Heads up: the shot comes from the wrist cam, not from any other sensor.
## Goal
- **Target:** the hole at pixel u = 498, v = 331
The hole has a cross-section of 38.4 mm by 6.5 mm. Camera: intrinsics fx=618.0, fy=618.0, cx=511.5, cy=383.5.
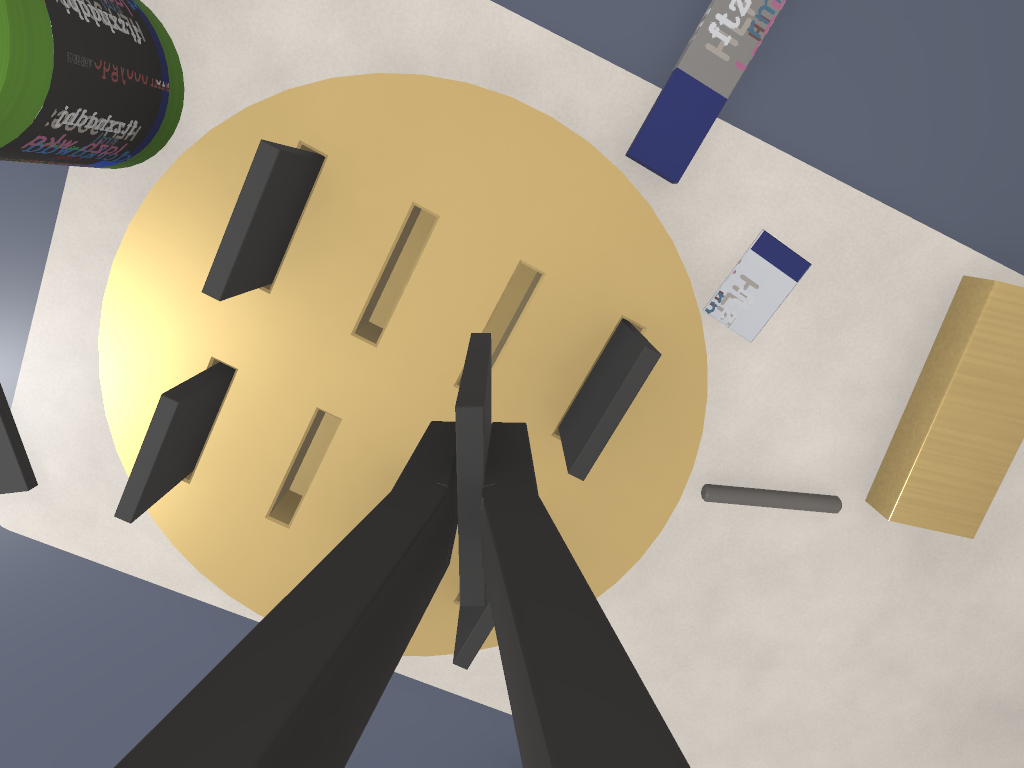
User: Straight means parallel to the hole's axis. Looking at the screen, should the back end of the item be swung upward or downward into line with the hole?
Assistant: upward
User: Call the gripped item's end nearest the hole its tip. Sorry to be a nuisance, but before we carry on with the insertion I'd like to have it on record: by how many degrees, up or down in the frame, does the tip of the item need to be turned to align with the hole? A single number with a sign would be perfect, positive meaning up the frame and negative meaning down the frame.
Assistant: -2°
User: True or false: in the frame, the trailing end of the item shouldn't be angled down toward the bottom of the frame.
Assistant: True
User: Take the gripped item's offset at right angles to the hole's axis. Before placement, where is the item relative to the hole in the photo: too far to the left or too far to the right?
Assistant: It's too far to the left.
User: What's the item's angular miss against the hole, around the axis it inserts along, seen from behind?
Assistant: 28 degrees counterclockwise
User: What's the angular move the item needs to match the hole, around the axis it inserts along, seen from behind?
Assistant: 28 degrees clockwise
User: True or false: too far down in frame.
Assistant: True
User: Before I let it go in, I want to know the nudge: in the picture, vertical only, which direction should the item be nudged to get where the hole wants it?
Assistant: Up
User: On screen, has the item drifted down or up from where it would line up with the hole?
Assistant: Down
